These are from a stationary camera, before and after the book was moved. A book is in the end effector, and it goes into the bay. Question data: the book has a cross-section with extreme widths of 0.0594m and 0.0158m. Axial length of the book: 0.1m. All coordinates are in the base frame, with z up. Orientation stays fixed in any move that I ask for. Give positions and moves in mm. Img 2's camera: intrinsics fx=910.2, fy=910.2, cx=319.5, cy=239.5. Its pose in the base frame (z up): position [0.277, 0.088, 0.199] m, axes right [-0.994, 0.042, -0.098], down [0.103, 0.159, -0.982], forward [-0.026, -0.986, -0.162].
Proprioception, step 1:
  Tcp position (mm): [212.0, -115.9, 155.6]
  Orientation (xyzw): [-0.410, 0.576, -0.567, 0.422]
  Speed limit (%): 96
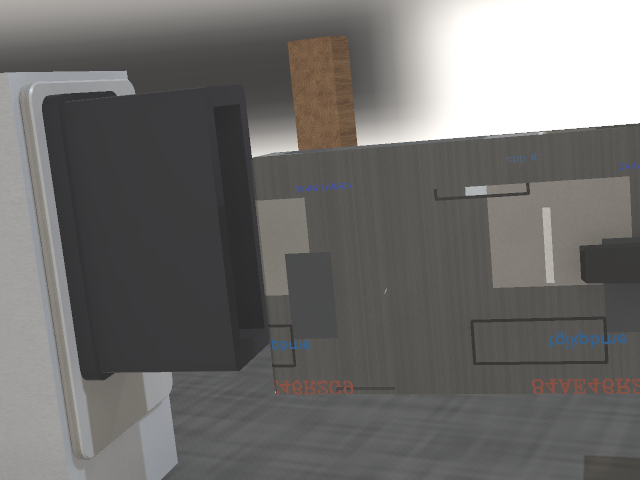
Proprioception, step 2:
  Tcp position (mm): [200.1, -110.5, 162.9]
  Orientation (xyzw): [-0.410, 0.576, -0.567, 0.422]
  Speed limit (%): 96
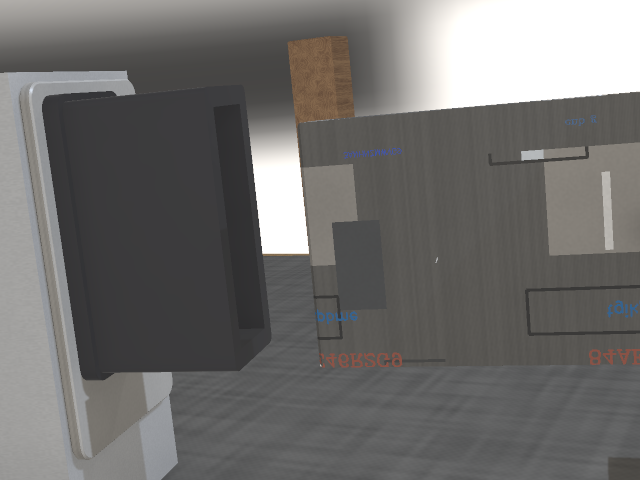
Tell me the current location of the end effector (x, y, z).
[200.1, -110.5, 162.9]
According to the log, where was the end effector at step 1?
[212.0, -115.9, 155.6]
